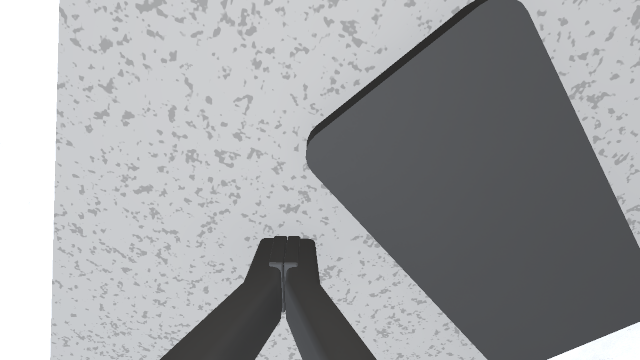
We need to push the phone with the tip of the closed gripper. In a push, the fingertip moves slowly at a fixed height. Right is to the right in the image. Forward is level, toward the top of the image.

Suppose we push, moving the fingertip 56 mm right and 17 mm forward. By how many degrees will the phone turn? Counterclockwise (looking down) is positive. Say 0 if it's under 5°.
-15

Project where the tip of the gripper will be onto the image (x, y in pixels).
[439, 224]

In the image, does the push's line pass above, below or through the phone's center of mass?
Above it

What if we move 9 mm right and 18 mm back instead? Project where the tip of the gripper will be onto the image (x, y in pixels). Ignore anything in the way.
[312, 292]

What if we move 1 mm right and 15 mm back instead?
[293, 288]

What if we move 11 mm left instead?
[261, 259]
